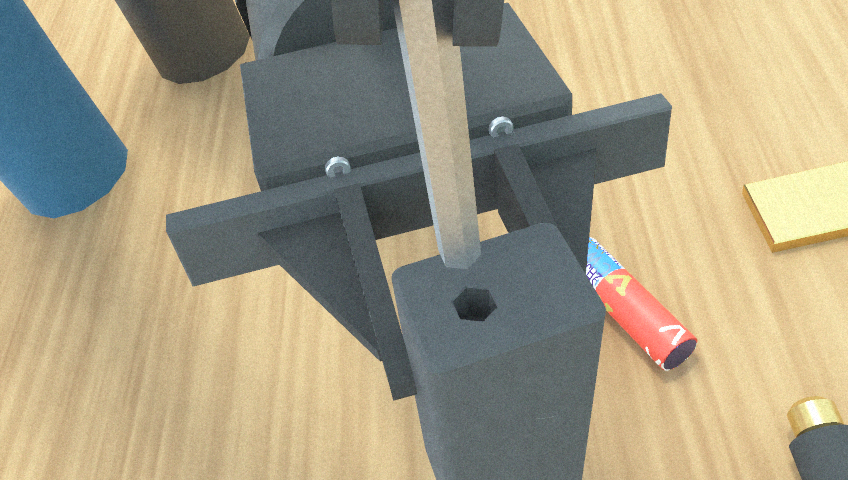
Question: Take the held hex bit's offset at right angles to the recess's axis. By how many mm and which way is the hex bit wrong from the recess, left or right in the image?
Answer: 2 mm left

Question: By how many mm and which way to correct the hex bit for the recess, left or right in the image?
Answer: 2 mm right

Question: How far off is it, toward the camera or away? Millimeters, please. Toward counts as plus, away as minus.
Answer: -5 mm

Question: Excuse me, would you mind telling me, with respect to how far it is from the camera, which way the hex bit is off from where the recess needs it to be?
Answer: Too far from the camera

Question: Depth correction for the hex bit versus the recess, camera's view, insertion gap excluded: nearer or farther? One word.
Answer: nearer

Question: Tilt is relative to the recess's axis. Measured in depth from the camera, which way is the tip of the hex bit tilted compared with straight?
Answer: Away from the camera

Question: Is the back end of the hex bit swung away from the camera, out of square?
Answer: No

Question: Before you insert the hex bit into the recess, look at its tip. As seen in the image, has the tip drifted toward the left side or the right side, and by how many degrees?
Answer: The right side, 1.6 degrees
